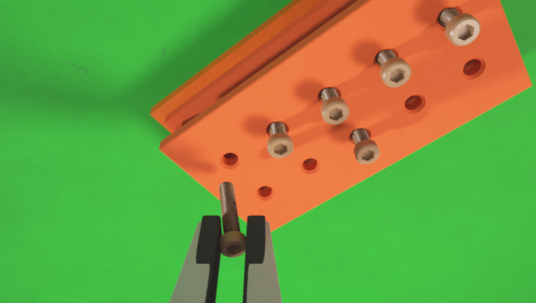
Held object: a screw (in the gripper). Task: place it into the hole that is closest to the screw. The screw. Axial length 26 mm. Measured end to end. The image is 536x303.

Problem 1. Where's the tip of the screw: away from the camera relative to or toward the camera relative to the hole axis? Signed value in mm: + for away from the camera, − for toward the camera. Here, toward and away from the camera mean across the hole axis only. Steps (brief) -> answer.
Tip at (226, 186), hole at (230, 160)
Gap along the axis ≈ 7.6 mm
Pushed straight in, it lands at (226, 171)
Its miss has a component of 10.6 px away from the camera
Scale that way ≈ 2.32 px/mm
Offset = 10.6 / 2.32 = 4.6 mm
Answer: 4.6

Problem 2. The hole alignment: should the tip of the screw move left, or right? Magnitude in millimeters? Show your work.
Tip at (226, 186), hole at (230, 160)
Gap along the axis ≈ 7.6 mm
Pushed straight in, it lands at (226, 171)
Its miss has a component of 3.8 px left
Scale that way ≈ 3.02 px/mm
Offset = 3.8 / 3.02 = 1.3 mm
Answer: right, 1.3 mm

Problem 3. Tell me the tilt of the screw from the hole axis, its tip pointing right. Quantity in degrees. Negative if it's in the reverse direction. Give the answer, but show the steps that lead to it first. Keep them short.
Tip at (226, 186)
20 mm back along its center line: (232, 233)
If it were straight, that would be at (226, 234)
The difference has a component of 5.7 px right
At about 3.53 px/mm, that's 5.7 / 3.53 = 1.6 mm
Its back end leans asin(1.6 / 20) = 5° that way, so its tip points left
Answer: -5
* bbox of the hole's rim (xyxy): [222, 154, 238, 167]
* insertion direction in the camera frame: [-0.08, -0.61, 0.79]
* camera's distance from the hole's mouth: 14.0 cm
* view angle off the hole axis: 39°
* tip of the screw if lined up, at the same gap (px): (230, 175)
